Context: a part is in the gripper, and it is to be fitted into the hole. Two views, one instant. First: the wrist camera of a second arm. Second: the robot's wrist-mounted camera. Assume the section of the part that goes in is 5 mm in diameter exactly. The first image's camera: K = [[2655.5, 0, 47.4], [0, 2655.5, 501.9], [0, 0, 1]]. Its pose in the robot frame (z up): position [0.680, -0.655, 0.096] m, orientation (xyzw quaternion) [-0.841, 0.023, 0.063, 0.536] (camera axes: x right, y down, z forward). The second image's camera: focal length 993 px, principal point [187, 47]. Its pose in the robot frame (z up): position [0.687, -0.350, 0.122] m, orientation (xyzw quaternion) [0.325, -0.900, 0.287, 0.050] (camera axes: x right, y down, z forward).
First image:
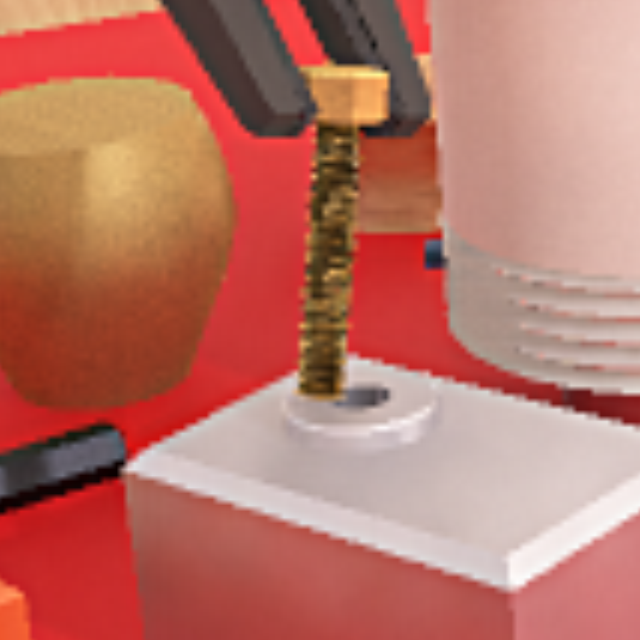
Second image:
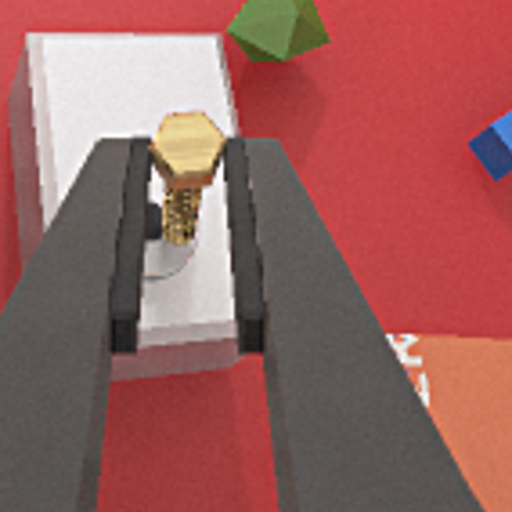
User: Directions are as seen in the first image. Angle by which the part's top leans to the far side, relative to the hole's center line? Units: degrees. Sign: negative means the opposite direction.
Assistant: 10
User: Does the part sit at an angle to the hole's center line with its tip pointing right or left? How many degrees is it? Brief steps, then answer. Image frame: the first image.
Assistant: Tip at [320, 394]
30 mm back along its center line: [341, 91]
If it were straight, that would be at [292, 104]
The difference has a component of 49.9 px right
At about 10.52 px/mm, that's 49.9 / 10.52 = 4.7 mm
Its top leans asin(4.7 / 30) = 9° that way, so its tip points left
Answer: Left, 9°
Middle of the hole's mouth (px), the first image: [361, 397]
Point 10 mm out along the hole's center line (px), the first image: [352, 304]
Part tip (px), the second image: [178, 228]
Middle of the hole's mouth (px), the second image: [148, 221]
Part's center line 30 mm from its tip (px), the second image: [187, 149]
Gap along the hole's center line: 1.3 mm
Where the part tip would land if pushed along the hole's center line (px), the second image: [176, 232]
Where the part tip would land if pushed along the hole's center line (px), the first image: [321, 407]
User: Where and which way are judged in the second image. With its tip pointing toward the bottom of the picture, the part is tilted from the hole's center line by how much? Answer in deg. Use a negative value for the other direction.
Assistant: -3
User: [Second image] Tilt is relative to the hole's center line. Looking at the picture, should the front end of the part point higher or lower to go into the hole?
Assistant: lower
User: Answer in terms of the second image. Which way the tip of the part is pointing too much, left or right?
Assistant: It points too much to the right.
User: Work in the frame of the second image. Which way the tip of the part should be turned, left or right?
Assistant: It should be turned to the left.
